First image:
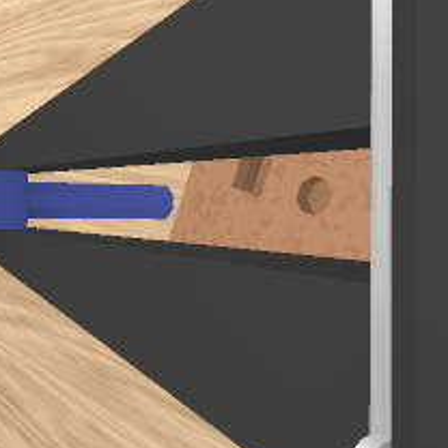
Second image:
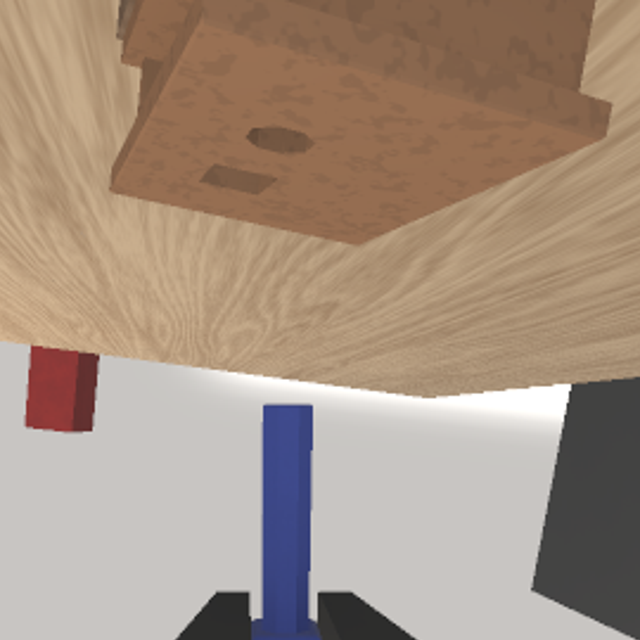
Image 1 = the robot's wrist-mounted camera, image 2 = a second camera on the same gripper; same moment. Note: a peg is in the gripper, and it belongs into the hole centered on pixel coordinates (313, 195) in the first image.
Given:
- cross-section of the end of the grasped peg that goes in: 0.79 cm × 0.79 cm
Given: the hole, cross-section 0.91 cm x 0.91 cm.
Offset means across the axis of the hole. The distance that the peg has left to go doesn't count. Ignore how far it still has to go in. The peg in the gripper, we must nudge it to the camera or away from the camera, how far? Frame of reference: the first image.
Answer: To the camera, 11 mm.
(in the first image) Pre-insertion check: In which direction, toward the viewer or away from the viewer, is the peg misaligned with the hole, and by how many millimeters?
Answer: Away from the viewer, 11 mm
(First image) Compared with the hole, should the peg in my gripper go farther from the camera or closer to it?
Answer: It should go closer to the camera.
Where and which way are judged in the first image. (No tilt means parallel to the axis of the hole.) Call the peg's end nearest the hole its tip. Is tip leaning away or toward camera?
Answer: toward
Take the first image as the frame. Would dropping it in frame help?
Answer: No
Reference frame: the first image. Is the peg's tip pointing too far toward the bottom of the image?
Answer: No
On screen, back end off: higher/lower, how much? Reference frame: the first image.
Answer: Lower, 7°
